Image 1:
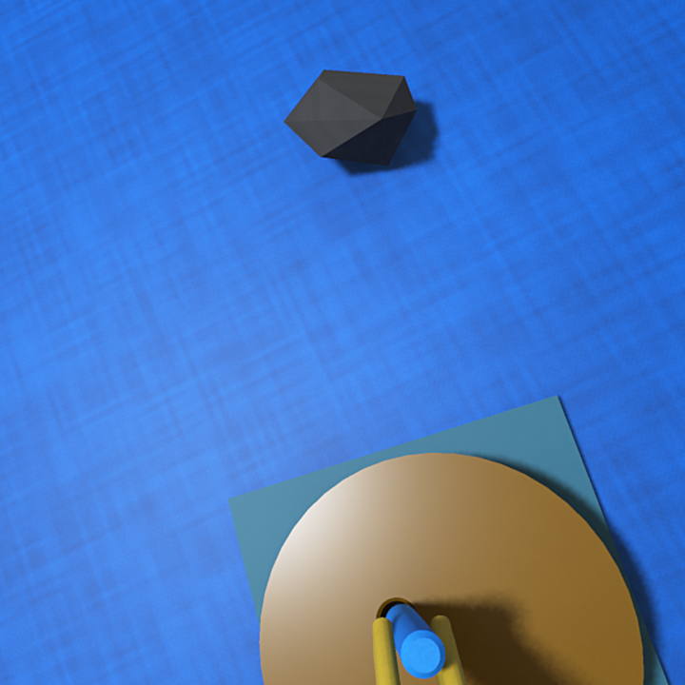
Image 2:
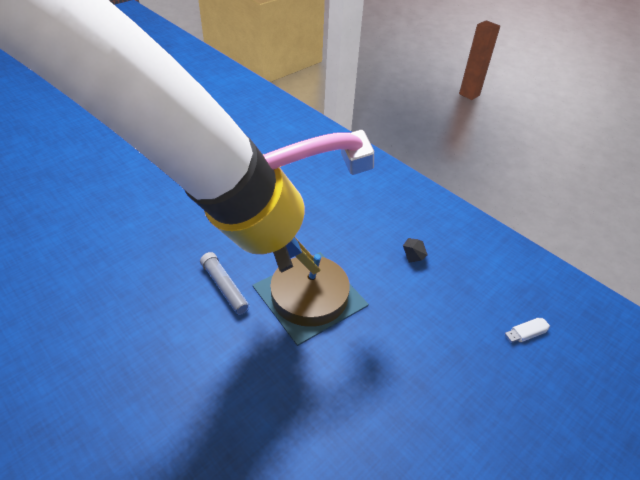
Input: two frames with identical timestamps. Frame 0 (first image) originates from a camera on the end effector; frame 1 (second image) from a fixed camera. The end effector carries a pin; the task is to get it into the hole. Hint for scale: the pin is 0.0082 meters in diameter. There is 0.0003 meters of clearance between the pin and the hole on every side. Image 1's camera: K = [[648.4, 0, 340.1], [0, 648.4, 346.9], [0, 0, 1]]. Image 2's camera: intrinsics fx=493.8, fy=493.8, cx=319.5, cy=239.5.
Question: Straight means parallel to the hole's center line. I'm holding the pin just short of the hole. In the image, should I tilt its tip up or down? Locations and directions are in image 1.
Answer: Up

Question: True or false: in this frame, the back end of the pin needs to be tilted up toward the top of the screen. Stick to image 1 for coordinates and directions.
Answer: False

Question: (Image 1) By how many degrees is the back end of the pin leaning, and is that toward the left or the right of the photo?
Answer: 10.2°, toward the right.

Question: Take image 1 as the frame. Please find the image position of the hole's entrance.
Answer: (397, 620)

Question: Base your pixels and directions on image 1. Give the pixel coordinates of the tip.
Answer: (401, 621)

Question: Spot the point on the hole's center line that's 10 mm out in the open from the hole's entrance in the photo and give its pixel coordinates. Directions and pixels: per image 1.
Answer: (393, 629)

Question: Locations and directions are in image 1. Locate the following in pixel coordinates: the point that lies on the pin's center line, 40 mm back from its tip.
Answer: (422, 652)

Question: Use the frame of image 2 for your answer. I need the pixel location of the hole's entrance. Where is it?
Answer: (311, 276)

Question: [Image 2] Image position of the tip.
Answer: (312, 276)

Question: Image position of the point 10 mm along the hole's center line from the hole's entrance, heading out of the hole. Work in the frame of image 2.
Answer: (311, 271)

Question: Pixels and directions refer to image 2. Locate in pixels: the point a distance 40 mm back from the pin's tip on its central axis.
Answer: (317, 257)

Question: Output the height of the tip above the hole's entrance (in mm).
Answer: 1.8 mm

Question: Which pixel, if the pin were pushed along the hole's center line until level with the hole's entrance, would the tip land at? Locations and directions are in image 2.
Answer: (312, 277)

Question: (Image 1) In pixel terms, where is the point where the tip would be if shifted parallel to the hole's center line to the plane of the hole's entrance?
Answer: (402, 619)
